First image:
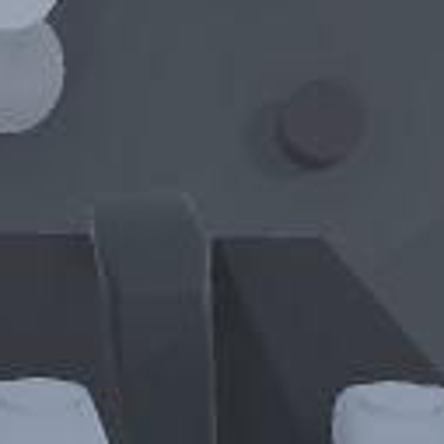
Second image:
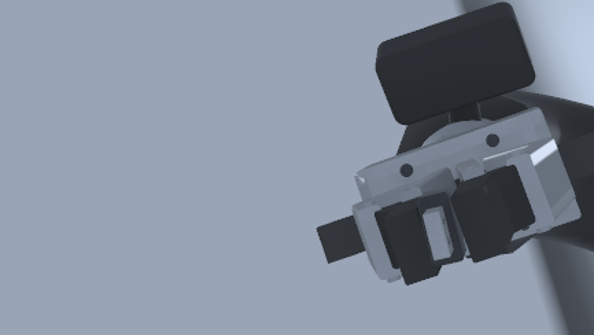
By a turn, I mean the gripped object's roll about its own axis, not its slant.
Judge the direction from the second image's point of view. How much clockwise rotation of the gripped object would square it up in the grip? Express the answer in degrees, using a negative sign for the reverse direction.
-5.5
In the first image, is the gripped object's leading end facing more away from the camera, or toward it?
Away
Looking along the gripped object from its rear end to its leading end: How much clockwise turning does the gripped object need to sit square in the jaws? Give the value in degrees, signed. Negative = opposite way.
5.5
